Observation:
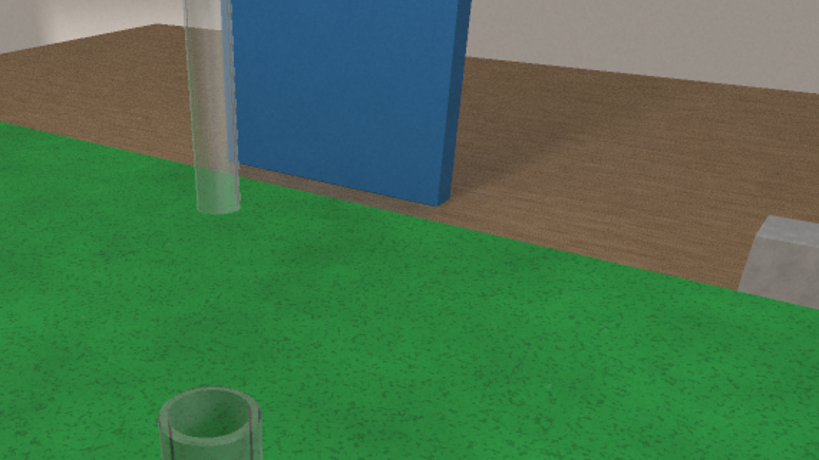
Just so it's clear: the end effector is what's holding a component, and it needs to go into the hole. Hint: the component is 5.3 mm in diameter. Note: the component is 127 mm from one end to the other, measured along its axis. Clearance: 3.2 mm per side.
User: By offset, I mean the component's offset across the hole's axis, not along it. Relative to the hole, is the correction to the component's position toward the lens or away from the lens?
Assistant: Toward the lens

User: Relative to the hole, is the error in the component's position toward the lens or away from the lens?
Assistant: Away from the lens

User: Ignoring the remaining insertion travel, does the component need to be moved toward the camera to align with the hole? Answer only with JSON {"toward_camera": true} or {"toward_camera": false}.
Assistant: {"toward_camera": true}

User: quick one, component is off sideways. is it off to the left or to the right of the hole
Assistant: to the right

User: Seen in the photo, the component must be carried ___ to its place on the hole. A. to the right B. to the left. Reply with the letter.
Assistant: B

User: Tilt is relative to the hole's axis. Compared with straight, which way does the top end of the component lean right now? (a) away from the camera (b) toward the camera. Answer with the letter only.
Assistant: a

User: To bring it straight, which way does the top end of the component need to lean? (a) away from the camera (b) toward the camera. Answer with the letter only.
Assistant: b

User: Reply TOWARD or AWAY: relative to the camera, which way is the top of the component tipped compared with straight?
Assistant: AWAY
